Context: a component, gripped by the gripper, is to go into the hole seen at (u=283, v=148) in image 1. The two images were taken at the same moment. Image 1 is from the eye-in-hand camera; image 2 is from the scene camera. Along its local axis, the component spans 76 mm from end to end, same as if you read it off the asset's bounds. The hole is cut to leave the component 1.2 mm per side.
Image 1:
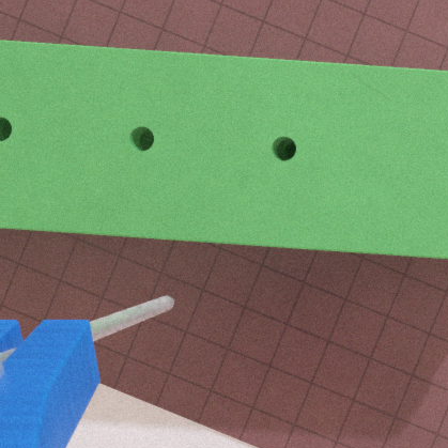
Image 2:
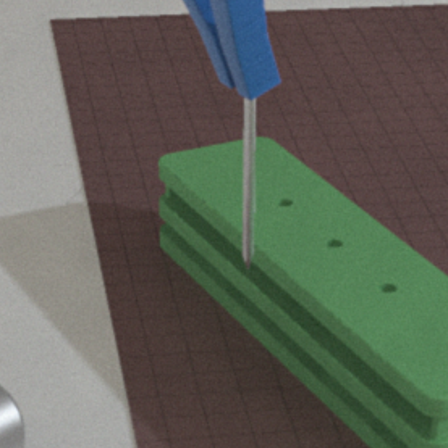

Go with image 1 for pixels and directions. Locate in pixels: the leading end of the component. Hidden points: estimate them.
(173, 300)
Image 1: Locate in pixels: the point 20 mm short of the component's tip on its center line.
(140, 313)
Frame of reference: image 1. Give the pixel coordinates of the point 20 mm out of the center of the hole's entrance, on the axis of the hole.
(265, 141)
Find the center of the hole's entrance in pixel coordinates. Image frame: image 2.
(388, 288)
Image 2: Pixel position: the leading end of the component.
(248, 268)
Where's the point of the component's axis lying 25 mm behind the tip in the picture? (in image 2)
(248, 193)
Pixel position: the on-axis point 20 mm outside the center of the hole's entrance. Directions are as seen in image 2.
(391, 228)
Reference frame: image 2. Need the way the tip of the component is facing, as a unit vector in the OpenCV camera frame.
[-0.03, 0.85, 0.53]
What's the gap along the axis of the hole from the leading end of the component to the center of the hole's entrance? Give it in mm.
4.7 mm
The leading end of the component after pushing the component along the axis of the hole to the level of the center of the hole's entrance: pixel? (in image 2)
(247, 282)
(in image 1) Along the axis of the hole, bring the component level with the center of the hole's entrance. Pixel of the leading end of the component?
(180, 297)
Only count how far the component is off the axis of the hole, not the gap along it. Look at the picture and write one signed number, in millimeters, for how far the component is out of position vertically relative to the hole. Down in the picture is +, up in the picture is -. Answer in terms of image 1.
+35.1 mm
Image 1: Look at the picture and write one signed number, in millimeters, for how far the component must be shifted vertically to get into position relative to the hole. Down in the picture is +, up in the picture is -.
-35.1 mm
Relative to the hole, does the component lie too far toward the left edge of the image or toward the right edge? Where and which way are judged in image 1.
It lies too far toward the left edge.
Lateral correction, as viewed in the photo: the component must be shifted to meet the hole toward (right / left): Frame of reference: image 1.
Right
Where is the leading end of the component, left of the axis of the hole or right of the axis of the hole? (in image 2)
Left
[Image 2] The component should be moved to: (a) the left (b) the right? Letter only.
b
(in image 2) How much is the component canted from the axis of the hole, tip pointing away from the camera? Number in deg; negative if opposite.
0
